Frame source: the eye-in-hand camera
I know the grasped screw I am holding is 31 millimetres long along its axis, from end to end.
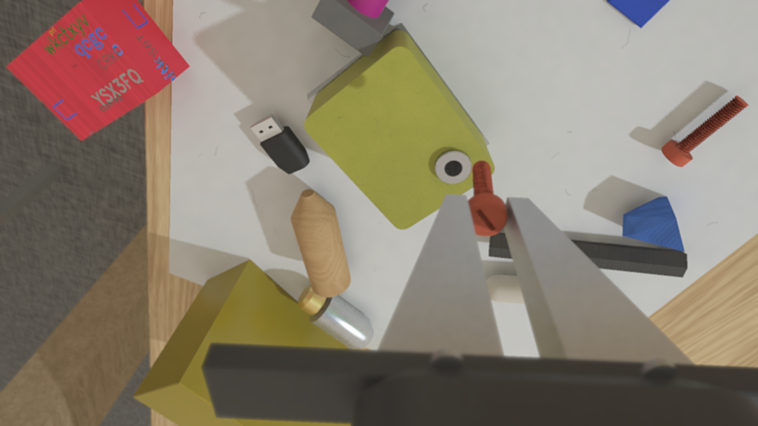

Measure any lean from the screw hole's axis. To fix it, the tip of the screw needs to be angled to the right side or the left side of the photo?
It needs to be angled to the left side.

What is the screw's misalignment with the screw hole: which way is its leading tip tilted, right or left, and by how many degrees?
Right, 6 degrees

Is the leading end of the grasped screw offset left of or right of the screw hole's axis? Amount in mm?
9.5 mm right

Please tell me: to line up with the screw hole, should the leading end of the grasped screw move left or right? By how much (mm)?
9.5 mm left

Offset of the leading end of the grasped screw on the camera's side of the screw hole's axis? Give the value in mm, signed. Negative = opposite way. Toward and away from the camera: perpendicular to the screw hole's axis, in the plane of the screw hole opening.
14.8

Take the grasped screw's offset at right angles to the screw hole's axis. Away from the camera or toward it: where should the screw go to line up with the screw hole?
Away from it

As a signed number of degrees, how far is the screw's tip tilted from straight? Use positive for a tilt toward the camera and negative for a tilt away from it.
-2°
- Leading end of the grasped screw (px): (481, 168)
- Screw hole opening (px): (453, 168)
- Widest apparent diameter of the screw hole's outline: 19 px
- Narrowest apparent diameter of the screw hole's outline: 16 px
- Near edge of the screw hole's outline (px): (451, 160)
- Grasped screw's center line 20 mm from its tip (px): (484, 199)
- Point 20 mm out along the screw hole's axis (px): (459, 193)
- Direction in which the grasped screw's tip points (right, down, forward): [0.14, -0.53, 0.84]
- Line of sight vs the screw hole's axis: 28°
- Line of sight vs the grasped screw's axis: 27°
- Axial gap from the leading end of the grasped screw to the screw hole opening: 33.2 mm
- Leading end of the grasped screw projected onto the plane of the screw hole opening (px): (467, 128)
